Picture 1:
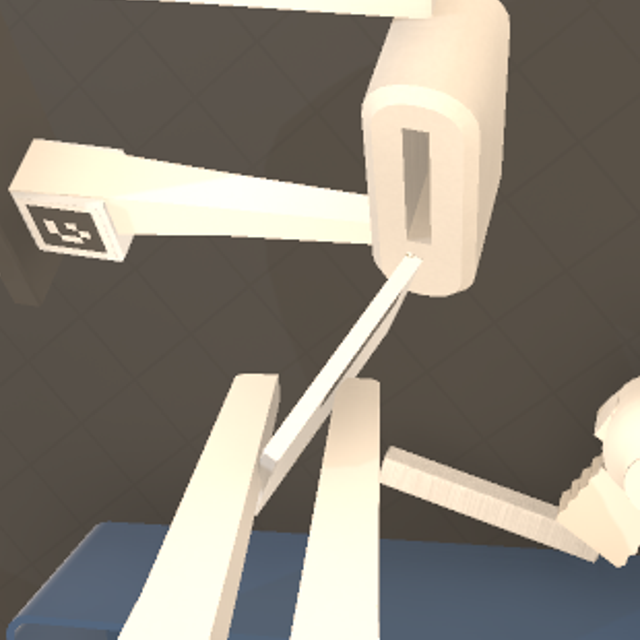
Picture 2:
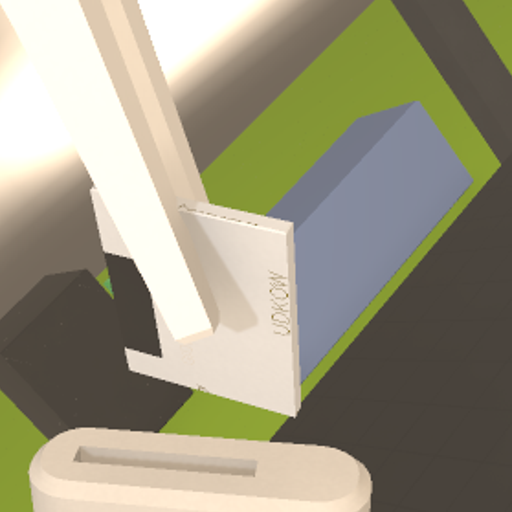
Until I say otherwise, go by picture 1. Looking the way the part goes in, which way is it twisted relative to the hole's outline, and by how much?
Clockwise, 15°
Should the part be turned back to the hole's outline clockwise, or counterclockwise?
counterclockwise
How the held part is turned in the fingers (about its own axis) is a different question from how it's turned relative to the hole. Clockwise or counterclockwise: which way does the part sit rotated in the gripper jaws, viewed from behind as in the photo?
Clockwise
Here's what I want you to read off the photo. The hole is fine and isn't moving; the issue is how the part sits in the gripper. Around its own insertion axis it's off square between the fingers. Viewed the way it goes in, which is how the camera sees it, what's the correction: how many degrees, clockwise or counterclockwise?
16 degrees counterclockwise
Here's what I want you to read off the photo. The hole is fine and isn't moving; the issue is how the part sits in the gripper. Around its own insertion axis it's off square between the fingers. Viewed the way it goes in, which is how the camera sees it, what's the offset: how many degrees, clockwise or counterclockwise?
16 degrees clockwise
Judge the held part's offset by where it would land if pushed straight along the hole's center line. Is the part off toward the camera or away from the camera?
away from the camera
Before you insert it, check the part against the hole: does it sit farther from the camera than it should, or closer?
Farther
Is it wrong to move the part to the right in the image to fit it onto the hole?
Yes
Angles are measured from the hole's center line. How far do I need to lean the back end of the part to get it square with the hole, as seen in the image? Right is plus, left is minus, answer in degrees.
17°
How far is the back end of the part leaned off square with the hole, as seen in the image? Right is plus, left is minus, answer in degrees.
-17°
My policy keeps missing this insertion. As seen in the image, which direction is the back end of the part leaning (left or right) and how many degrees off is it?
Left, 17 degrees
